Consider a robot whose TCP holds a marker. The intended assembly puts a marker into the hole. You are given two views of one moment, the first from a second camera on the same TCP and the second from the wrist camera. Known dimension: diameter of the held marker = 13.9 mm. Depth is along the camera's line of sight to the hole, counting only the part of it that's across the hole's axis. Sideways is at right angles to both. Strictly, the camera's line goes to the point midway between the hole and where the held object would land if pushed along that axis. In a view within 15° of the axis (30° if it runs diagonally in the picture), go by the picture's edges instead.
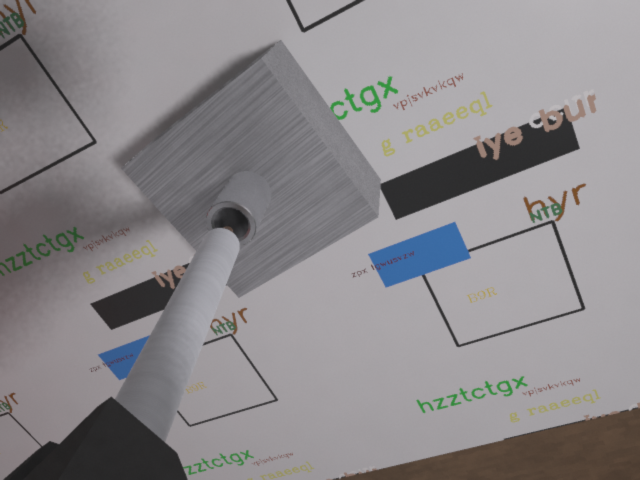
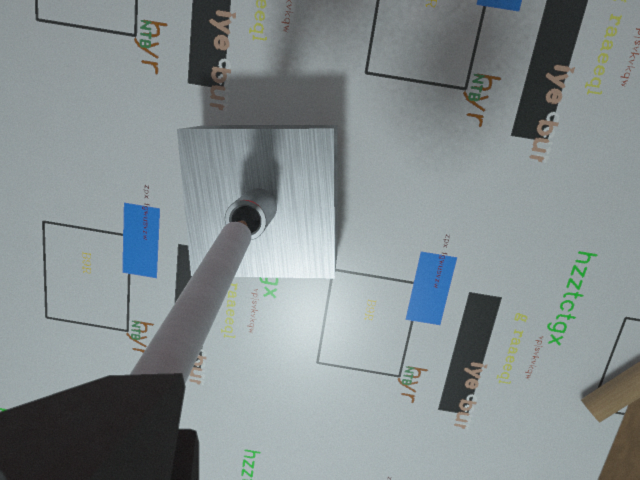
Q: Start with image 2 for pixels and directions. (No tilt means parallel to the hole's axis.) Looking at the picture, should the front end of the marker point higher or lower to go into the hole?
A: lower
